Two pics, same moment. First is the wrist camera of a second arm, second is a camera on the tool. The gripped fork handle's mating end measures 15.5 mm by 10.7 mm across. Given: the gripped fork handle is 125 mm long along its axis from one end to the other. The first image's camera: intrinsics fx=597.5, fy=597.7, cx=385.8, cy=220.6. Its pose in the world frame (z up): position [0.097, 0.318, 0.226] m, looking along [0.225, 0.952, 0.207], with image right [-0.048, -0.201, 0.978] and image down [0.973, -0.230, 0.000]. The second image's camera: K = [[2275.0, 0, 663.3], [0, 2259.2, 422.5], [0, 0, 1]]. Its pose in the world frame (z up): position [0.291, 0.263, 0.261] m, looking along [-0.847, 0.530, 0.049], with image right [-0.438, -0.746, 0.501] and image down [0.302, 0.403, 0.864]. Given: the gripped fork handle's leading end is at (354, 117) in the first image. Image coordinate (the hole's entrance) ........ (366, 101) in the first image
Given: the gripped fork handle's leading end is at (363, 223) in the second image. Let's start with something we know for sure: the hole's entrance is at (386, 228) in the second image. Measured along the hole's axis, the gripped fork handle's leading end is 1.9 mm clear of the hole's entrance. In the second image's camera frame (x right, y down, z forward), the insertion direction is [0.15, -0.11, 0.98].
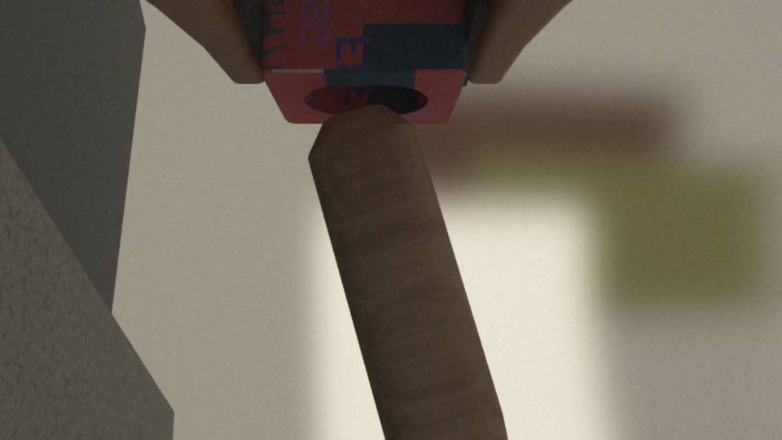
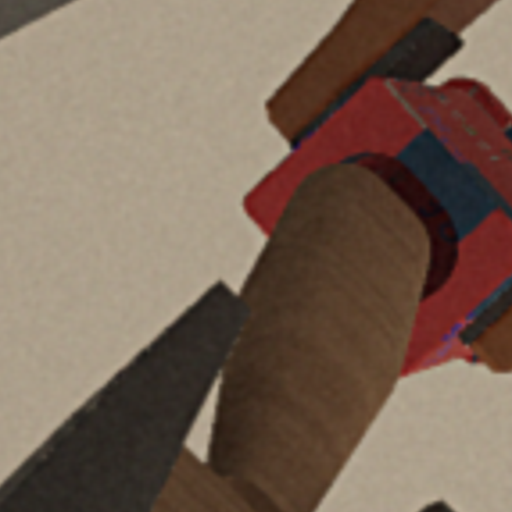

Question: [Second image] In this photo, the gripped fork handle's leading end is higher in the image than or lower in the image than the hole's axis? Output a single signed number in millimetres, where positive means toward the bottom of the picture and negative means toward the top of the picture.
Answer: -1
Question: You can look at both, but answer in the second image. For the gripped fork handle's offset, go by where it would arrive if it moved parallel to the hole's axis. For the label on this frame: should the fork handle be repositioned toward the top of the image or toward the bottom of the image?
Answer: Bottom
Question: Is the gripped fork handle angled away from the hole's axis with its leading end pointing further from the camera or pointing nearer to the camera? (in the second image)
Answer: Further
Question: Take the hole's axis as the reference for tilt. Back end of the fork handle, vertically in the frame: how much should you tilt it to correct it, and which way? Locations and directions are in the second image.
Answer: 13°, up
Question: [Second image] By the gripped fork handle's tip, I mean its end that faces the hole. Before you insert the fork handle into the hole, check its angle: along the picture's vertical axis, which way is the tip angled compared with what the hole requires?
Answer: Up
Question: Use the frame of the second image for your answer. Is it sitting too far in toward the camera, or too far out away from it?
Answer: Too far out away from it
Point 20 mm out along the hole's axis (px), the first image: (365, 246)
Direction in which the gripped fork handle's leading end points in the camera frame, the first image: [-0.28, -0.95, 0.14]
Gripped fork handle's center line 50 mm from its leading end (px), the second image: (308, 363)
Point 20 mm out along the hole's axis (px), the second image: (329, 232)
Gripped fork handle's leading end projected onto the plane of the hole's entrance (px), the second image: (368, 222)
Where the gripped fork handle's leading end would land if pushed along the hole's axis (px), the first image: (354, 104)
